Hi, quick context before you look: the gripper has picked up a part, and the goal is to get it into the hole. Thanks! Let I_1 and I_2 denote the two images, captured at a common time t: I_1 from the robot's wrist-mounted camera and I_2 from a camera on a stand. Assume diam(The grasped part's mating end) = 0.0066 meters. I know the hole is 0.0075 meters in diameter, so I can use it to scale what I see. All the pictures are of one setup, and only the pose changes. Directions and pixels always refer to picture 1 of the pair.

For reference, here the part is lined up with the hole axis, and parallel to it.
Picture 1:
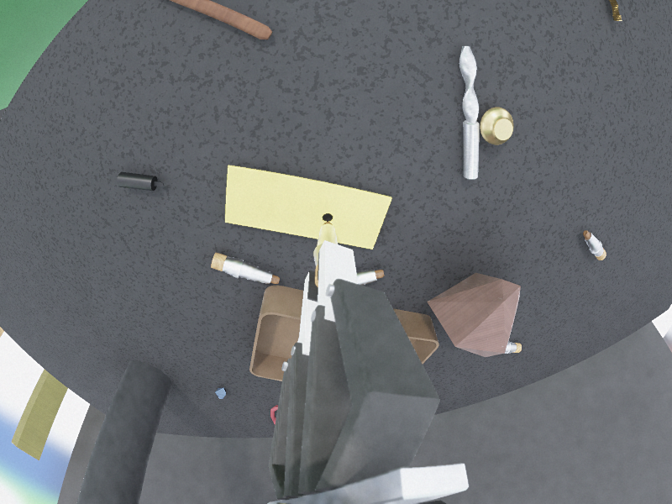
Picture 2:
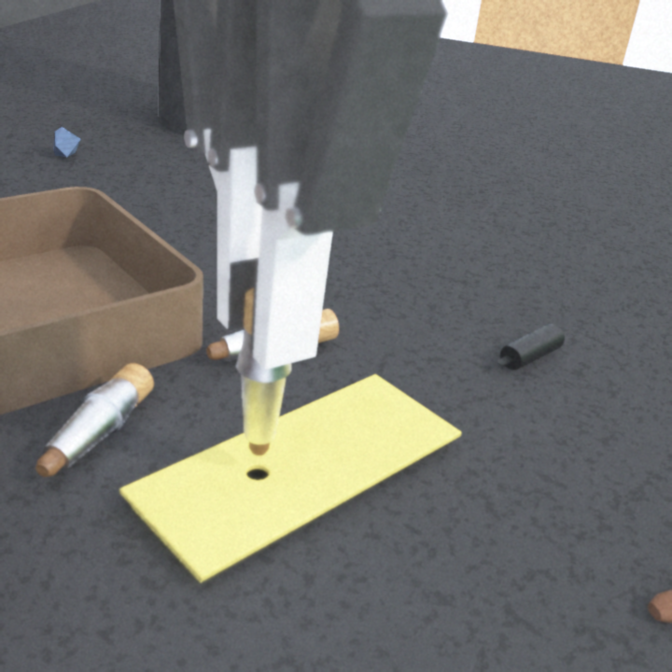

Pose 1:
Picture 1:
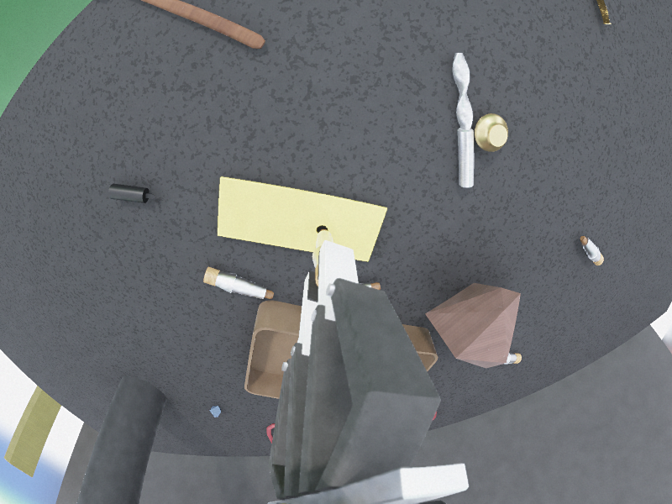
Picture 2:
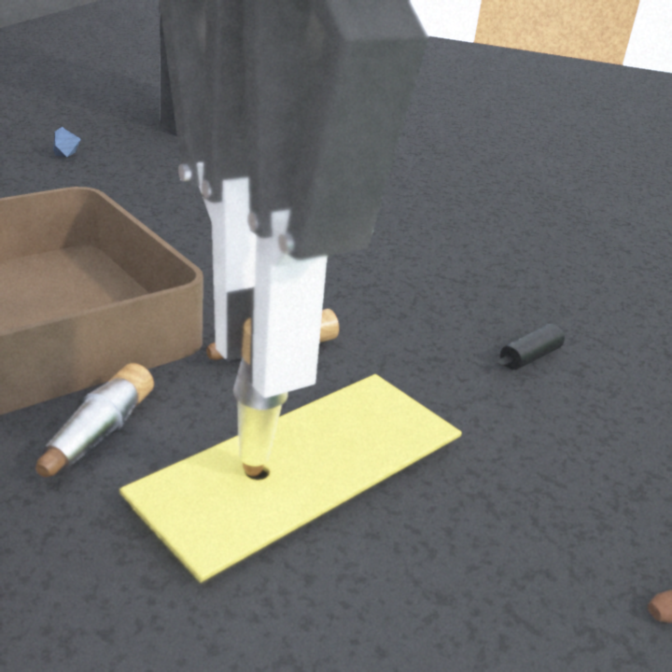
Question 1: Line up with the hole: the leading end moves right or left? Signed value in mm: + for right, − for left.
-1.3
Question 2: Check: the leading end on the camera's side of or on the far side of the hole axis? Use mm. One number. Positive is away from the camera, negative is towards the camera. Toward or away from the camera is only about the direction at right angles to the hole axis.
1.0
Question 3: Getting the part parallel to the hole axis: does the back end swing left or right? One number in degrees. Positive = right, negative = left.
-1
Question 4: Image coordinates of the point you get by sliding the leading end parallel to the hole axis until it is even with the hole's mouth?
(323, 231)
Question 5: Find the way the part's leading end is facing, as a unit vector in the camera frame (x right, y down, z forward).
[-0.04, -0.51, 0.86]

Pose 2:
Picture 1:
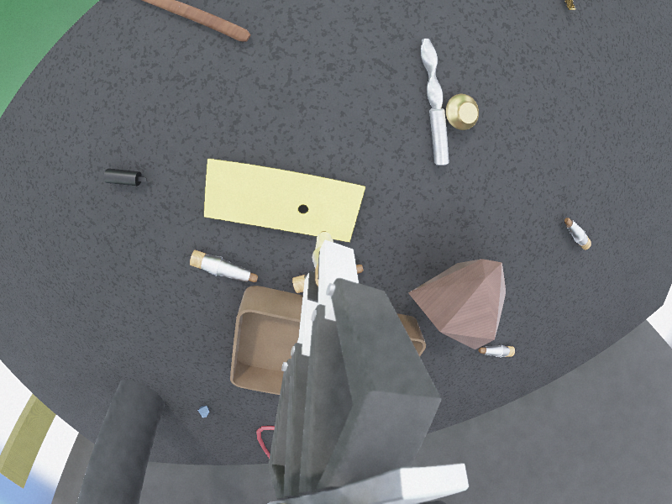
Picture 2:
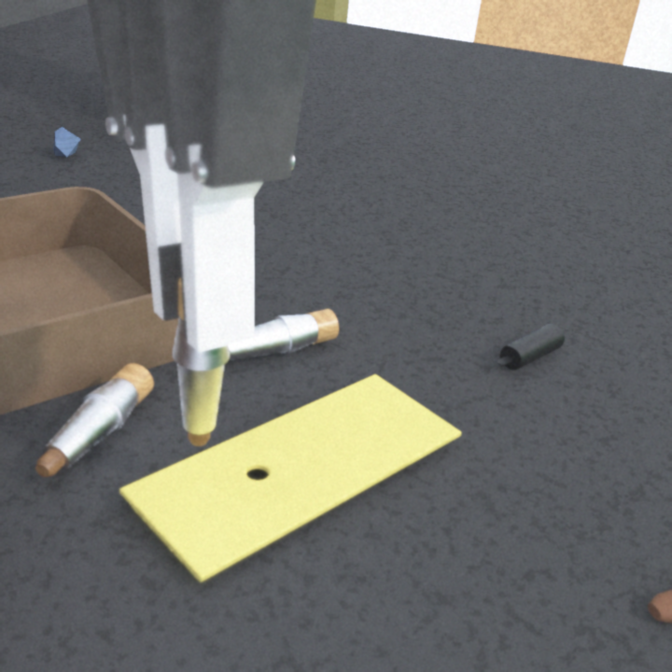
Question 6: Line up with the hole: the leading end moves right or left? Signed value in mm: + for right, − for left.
-14.2
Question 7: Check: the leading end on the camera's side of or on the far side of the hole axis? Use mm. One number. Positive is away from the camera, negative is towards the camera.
11.9
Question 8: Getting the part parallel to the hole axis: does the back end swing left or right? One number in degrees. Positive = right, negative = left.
0
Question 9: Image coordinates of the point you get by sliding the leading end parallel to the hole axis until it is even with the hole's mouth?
(323, 225)
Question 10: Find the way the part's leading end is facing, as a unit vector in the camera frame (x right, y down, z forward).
[-0.04, -0.49, 0.87]
